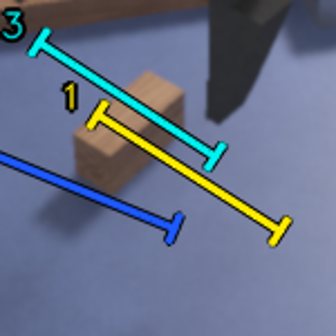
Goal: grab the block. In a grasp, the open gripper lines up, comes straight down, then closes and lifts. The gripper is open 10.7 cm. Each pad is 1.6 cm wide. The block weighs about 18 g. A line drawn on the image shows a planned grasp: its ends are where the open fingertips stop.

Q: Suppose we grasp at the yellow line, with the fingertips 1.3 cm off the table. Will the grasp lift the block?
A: Yes.
